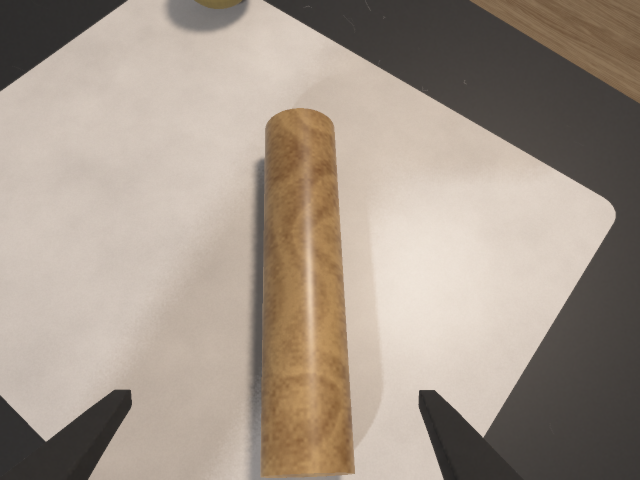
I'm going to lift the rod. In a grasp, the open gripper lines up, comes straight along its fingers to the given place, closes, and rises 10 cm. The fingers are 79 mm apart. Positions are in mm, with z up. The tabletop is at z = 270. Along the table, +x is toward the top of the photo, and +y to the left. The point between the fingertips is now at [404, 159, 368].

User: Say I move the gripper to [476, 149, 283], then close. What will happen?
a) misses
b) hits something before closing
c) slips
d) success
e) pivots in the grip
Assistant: d

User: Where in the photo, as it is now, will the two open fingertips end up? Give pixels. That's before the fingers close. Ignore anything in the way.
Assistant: [231, 273] and [394, 274]

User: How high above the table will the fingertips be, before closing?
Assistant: 13 mm

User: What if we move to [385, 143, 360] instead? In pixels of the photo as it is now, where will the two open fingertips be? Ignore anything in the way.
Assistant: [187, 476] and [476, 476]

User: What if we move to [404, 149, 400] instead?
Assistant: [132, 372] and [489, 373]

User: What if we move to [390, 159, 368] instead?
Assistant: [123, 451] and [422, 451]
